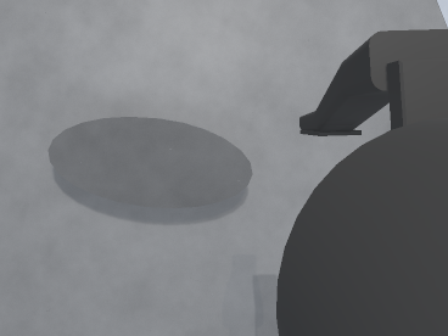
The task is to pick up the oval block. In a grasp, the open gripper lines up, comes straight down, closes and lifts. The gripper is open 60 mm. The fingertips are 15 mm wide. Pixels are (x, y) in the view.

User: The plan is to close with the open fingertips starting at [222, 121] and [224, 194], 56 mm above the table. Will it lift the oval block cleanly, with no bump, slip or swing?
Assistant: No.
